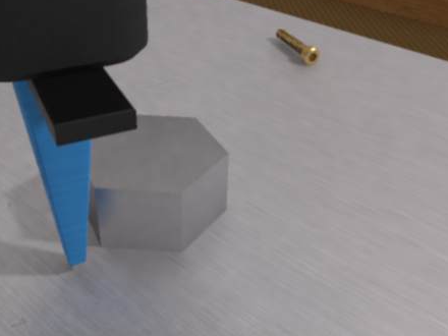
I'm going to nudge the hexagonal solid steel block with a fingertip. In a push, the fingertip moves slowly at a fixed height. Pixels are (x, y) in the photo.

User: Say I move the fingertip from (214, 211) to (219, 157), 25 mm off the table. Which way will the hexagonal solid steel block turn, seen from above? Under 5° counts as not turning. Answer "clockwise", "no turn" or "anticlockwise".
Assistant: anticlockwise
